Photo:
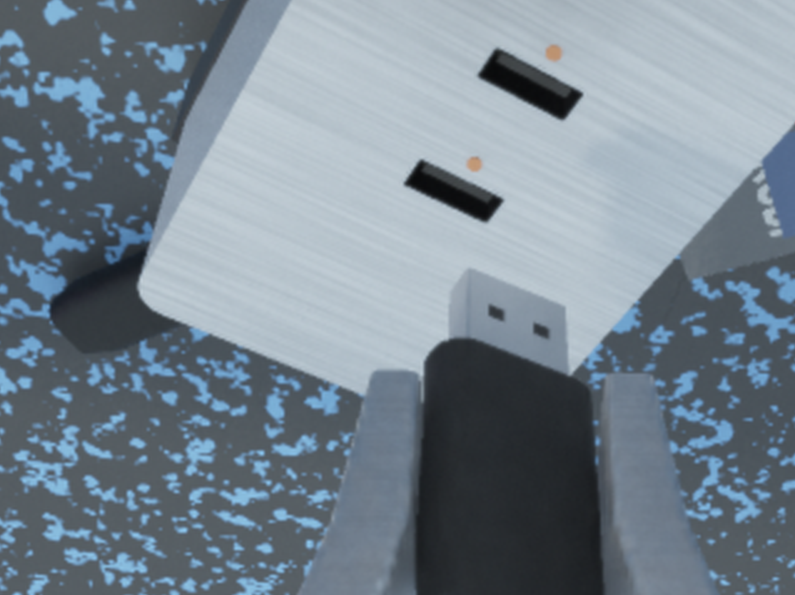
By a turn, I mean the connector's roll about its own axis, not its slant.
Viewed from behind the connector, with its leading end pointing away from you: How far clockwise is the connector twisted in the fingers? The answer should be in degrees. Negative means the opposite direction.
+29

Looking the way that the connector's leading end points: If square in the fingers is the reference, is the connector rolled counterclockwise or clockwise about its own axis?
clockwise
